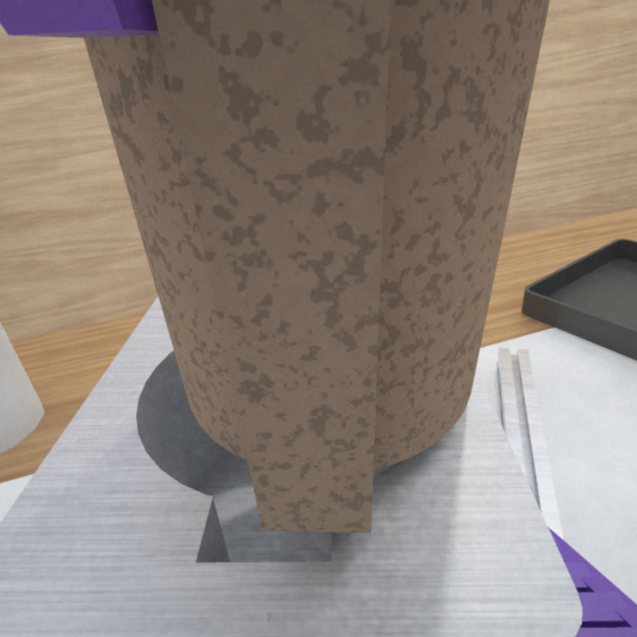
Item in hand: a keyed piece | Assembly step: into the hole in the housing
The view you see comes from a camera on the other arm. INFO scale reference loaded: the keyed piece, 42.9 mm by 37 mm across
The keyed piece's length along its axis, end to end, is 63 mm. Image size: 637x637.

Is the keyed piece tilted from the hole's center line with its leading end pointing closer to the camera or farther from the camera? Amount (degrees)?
farther, 1 degree
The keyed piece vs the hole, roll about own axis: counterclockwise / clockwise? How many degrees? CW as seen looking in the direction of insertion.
clockwise, 3 degrees
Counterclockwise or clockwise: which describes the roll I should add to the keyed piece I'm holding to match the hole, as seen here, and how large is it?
Counterclockwise, 3°.
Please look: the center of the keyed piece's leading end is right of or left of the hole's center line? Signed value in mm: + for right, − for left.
6
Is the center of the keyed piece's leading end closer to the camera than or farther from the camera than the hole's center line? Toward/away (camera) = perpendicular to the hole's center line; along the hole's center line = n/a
closer
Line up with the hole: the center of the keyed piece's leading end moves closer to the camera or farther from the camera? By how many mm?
farther, 1 mm
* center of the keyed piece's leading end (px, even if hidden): (329, 367)
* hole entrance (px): (287, 379)
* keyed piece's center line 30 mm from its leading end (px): (319, 126)
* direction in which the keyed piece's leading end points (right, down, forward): [0.03, 0.83, 0.56]
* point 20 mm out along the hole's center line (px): (273, 243)
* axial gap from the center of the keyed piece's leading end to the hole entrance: 2 mm
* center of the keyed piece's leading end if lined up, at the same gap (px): (285, 367)
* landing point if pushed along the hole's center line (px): (329, 379)
